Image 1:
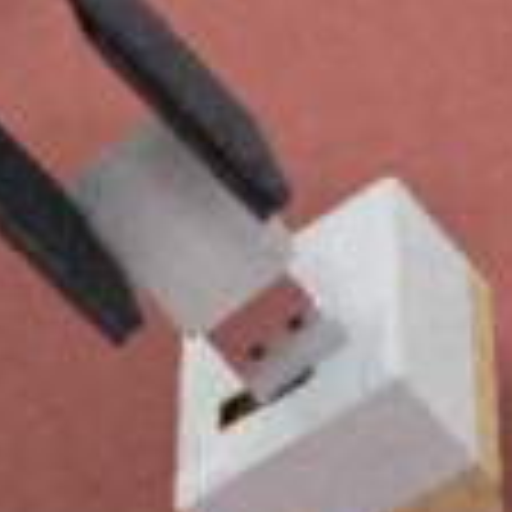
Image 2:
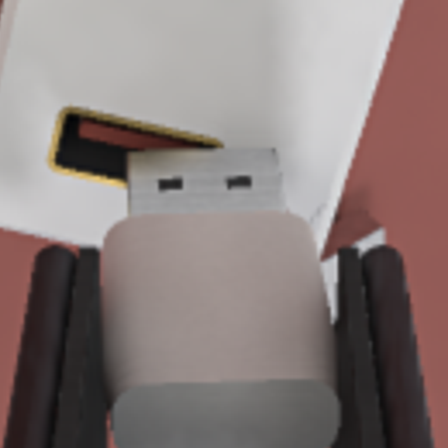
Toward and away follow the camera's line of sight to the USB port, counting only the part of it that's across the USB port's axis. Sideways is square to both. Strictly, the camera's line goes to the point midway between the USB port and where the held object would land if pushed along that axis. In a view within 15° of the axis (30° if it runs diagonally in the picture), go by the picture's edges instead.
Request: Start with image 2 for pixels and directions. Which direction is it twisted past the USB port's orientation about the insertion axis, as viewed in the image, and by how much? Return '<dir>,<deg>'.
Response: counterclockwise,14.5
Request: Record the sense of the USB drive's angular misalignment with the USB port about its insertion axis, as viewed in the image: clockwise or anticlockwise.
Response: anticlockwise
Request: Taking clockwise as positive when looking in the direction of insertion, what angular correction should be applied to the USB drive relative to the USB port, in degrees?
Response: 14.5°
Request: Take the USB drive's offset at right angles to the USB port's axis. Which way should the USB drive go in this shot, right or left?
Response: It should go left.
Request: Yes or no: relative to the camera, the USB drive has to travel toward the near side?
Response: Yes
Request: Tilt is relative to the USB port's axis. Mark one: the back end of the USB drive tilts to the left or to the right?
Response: right
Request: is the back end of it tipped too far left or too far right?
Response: right
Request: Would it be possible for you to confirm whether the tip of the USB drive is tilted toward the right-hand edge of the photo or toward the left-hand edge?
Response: It is tilted toward the left-hand edge.
